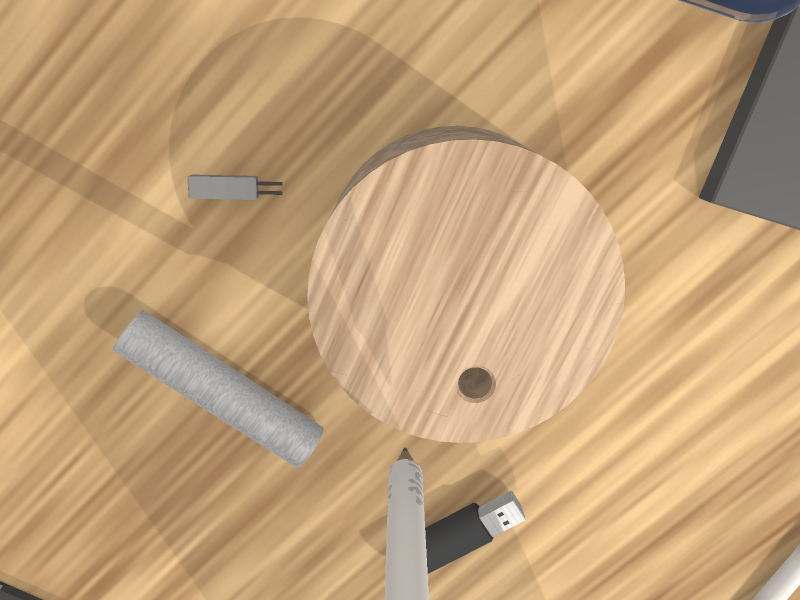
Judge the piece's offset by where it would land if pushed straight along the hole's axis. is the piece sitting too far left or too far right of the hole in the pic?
too far left
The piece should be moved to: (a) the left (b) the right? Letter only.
b
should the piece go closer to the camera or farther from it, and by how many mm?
closer to the camera, 10 mm
